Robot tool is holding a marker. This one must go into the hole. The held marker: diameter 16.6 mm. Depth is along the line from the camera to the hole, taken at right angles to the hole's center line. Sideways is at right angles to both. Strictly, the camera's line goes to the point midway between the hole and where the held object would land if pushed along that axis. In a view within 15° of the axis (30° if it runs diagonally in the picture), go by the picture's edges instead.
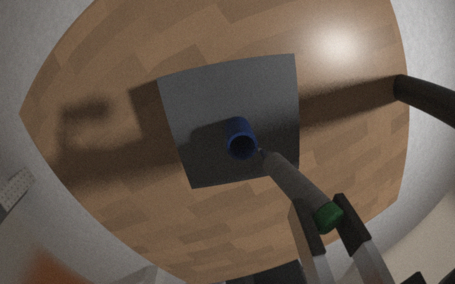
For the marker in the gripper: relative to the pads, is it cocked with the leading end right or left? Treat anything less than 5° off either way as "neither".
left
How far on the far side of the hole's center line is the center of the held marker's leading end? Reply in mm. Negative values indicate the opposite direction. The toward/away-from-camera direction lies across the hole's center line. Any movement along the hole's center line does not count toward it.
5
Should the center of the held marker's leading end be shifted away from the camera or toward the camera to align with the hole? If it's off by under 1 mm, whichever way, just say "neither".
toward
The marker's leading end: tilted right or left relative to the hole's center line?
left
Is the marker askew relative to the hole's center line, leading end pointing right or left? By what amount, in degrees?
left, 14°
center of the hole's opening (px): (242, 146)
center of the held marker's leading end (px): (258, 148)
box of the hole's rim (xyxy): [229, 135, 254, 157]
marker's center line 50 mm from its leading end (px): (292, 182)
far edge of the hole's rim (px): (246, 157)
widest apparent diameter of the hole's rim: 25 px
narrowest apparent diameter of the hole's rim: 22 px
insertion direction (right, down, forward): [-0.06, -0.44, 0.90]
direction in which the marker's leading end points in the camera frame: [-0.30, -0.41, 0.86]
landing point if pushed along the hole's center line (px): (257, 146)
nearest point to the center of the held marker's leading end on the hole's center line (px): (242, 148)
